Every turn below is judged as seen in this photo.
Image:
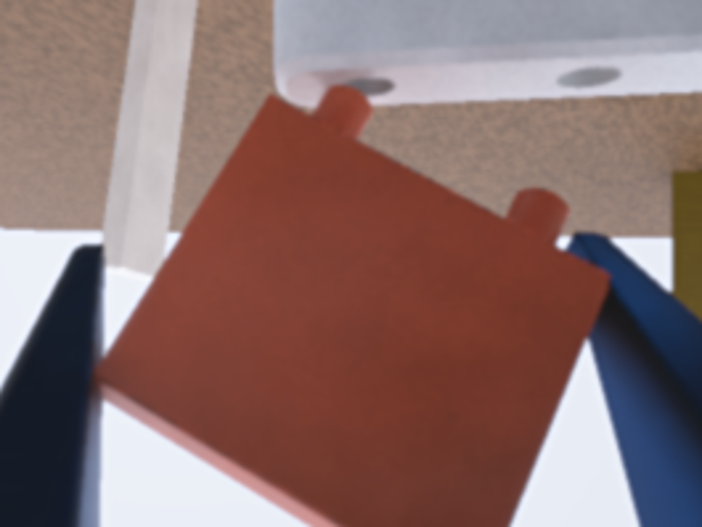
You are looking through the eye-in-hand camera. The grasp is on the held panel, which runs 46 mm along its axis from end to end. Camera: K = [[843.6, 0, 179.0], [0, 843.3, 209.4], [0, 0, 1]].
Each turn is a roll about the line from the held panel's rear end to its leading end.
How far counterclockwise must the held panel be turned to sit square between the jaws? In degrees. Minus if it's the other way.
3.5
